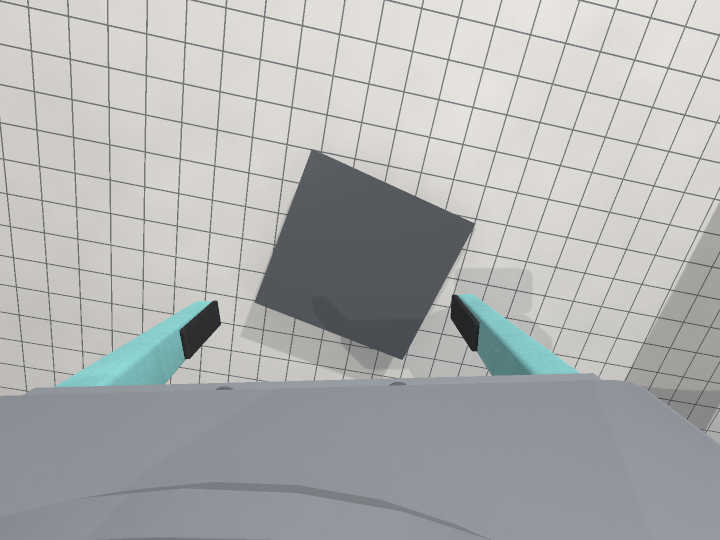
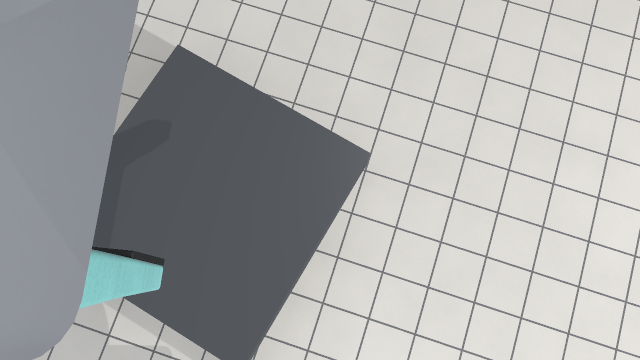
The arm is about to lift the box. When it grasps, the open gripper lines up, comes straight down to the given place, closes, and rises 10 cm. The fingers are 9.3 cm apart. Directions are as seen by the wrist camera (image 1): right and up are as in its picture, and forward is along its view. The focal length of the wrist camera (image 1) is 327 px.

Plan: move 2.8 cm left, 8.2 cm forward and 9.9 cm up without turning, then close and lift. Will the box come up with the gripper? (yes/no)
no
